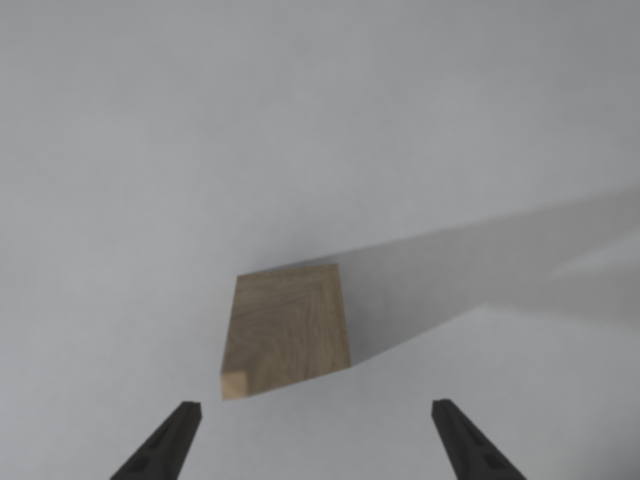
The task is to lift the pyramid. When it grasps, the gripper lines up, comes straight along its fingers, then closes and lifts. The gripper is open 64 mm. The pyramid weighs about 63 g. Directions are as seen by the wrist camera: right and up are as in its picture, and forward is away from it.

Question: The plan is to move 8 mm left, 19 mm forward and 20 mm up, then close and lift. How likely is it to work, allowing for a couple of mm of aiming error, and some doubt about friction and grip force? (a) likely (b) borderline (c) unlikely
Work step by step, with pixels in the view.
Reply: Open fingertips: [197, 320] and [391, 319]
Their height above the table: 52 mm
Way in: clear.
The fingers overlap it by 37 mm from their tips.
Width at the pads: 30 mm
Once gripped, the pads press on it about 10° from head-on.
Weight: about 63 g
Center of mass: [288, 326]
The pads can hold that.
Answer: a

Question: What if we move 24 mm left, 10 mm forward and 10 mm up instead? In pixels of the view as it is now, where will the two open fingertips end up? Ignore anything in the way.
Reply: [135, 360] and [344, 359]
